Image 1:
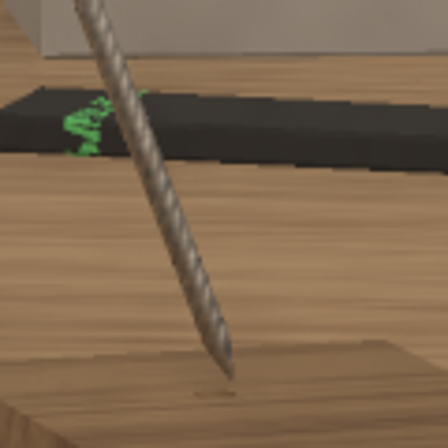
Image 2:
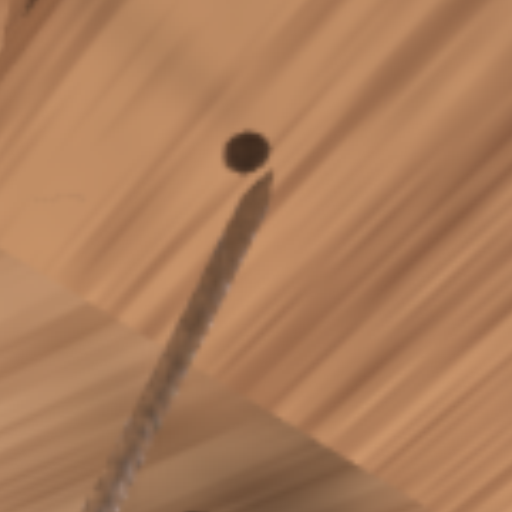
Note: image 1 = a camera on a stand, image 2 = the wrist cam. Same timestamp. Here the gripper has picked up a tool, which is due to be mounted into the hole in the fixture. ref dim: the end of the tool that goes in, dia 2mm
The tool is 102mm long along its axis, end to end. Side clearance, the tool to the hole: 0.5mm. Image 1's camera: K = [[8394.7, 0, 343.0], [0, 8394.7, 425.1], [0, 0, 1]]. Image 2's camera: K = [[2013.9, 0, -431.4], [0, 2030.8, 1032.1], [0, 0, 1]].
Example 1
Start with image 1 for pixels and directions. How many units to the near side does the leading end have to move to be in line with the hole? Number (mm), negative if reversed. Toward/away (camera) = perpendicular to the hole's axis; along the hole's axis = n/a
-1.4
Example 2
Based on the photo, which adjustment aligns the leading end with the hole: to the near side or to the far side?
Far side
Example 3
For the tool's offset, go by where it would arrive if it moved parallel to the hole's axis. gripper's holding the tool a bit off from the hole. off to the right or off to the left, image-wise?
to the right
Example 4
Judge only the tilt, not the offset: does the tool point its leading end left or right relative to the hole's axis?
Right
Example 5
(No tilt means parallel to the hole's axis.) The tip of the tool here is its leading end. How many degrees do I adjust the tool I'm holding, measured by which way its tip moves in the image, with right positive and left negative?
-21.1°
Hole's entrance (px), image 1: (215, 394)
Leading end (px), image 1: (231, 379)
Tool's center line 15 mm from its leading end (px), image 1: (157, 184)
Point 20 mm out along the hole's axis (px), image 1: (218, 116)
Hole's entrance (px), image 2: (246, 152)
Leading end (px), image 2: (271, 170)
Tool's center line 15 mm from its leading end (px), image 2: (185, 341)
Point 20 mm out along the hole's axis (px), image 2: (231, 343)
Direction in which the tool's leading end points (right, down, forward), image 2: [0.47, -0.85, 0.25]
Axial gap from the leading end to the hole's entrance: 1.3 mm
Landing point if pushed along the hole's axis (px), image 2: (272, 158)
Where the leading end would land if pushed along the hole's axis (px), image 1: (231, 398)
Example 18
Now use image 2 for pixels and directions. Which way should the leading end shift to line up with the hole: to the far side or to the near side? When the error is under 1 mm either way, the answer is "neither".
neither
